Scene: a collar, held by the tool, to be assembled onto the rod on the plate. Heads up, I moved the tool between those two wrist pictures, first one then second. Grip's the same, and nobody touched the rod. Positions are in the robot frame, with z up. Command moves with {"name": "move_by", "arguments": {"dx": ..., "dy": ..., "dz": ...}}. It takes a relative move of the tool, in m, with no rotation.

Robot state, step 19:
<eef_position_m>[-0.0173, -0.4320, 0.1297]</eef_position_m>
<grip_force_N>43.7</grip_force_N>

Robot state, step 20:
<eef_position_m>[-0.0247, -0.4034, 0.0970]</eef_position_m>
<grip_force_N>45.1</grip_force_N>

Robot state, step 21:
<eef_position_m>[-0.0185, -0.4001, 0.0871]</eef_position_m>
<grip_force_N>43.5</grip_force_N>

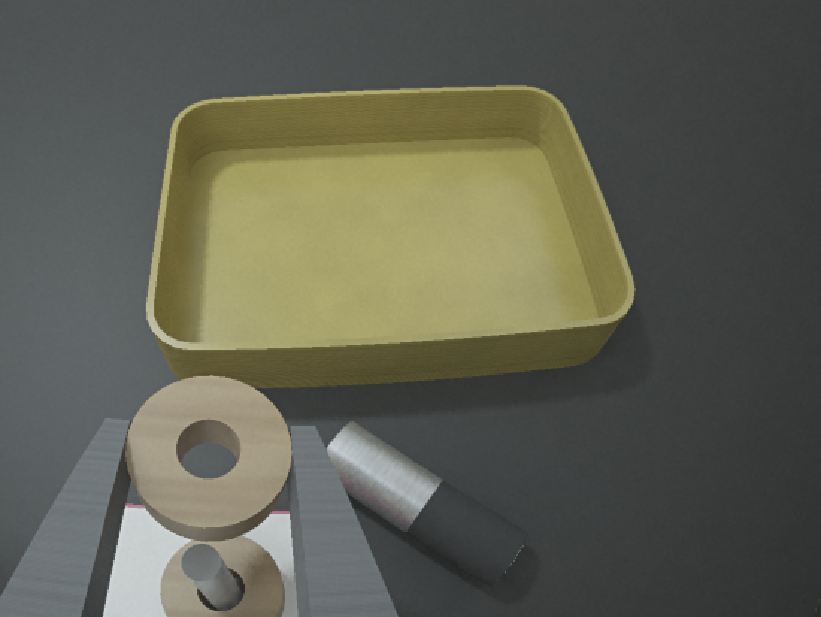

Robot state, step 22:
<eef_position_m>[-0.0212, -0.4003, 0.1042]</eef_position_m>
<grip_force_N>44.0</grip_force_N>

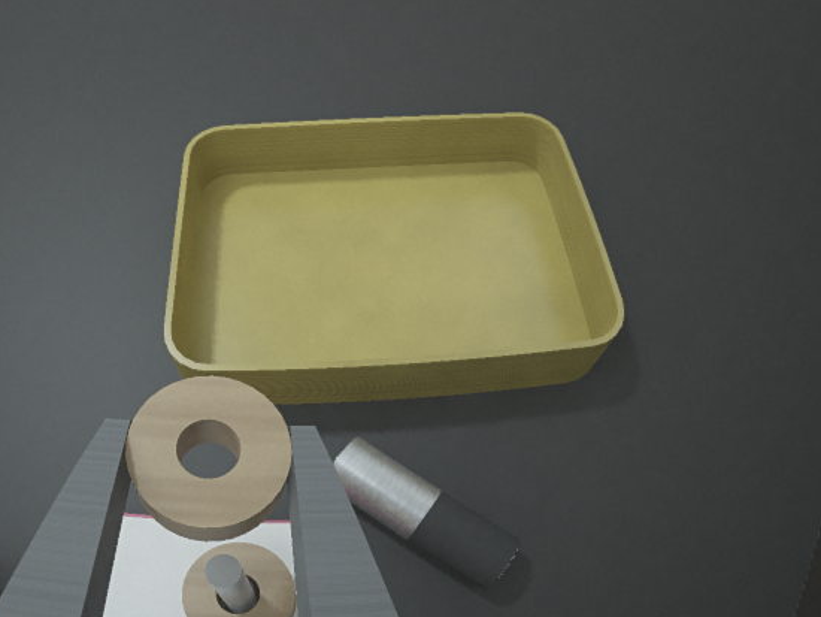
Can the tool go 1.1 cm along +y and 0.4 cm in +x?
{"name": "move_by", "arguments": {"dx": 0.0040, "dy": 0.0110, "dz": 0.0000}}
